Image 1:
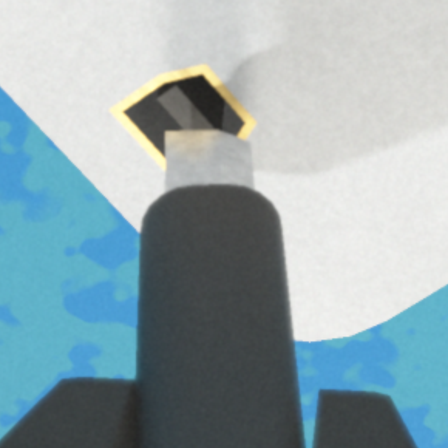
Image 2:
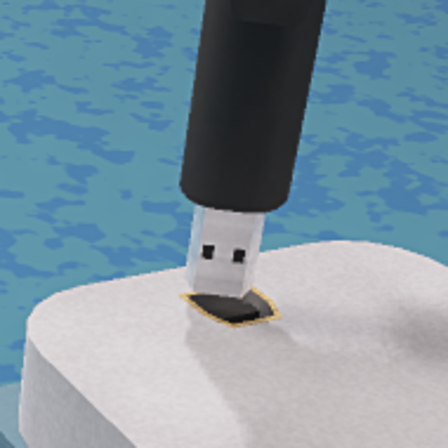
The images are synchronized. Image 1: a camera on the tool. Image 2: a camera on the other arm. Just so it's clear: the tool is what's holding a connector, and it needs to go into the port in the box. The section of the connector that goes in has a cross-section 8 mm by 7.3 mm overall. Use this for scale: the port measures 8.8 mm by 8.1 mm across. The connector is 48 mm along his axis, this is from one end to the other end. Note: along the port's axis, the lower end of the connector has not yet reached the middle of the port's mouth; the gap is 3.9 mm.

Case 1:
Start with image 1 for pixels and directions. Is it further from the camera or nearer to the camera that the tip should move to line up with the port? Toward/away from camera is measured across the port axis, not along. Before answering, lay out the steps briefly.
Image 1: tip at (208, 168), port at (188, 122)
Image 2: tip at (218, 280), port at (234, 305)
Let g be the gap along the axis, d the offset away from image 1's camera, and s the offset to the right in image 1
s ≈ 2.2 mm
In image 1 it looks 3.8 mm out along the axis: 0.48 g + 0.88 d - 0.01 s = 3.8
In image 2 it looks 2.5 mm out along the axis: 0.89 g + 0.04 d - 0.45 s = 2.5
Solving: g = 3.8 mm, d = 2.3 mm
Final answer: Nearer
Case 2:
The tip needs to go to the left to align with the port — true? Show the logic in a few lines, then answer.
Tip at (208, 168), port at (188, 122)
Gap along the axis ≈ 3.9 mm
Pushed straight in, it lands at (211, 147)
Its miss has a component of 25.4 px to the right
Scale that way ≈ 11.33 px/mm
Offset = 25.4 / 11.33 = 2.2 mm
Final answer: Yes
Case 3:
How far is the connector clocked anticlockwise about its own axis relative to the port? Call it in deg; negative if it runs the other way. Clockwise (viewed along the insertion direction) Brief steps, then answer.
Across its tip, its midline runs from (166, 169) to (250, 168)
Matched to the port, that would run from (176, 191) to (241, 146)
So it's rolled about 38° clockwise
Final answer: -38
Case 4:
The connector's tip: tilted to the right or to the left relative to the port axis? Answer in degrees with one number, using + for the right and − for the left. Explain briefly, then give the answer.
Tip at (208, 168)
30 mm back along its center line: (216, 384)
If it were straight, that would be at (185, 380)
The difference has a component of 31.5 px to the right
At about 14.08 px/mm, that's 31.5 / 14.08 = 2.2 mm
Its rear end leans asin(2.2 / 30) = 4° that way, so its tip points to the left
Final answer: -4
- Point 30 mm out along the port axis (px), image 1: (161, 320)
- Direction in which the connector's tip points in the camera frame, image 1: [-0.08, -0.51, 0.86]
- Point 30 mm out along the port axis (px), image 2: (280, 61)
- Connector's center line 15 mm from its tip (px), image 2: (237, 165)
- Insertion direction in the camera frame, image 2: [-0.05, 0.81, 0.58]
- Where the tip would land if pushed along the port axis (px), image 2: (213, 309)
